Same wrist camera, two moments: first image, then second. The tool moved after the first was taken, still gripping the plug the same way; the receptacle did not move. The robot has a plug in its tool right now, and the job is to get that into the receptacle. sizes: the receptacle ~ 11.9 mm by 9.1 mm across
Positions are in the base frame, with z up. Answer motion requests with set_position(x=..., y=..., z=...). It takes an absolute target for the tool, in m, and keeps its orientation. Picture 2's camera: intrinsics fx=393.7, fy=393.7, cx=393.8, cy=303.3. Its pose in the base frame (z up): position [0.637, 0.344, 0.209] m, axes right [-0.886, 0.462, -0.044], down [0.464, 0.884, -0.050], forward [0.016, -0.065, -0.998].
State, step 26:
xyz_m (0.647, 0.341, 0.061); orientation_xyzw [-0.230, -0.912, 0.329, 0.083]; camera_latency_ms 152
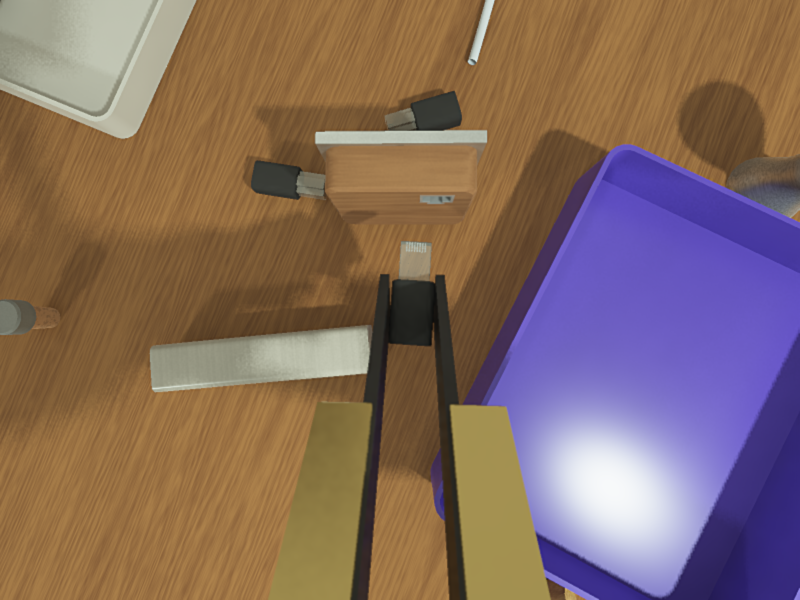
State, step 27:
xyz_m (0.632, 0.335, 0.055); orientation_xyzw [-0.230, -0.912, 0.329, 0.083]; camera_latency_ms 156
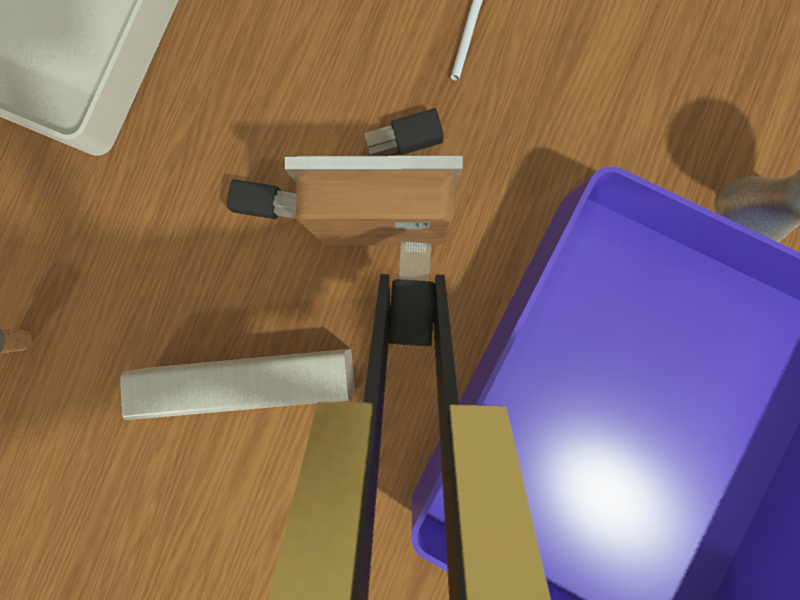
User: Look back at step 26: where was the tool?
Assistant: (0.647, 0.341, 0.061)
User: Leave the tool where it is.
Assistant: set_position(x=0.632, y=0.335, z=0.055)
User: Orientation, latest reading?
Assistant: [-0.230, -0.912, 0.329, 0.083]
